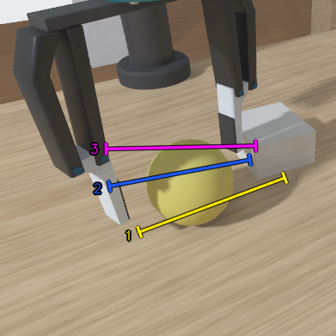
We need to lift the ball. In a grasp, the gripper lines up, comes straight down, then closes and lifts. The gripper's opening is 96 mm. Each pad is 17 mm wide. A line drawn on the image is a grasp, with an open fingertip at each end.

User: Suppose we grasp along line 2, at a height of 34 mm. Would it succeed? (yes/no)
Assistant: yes
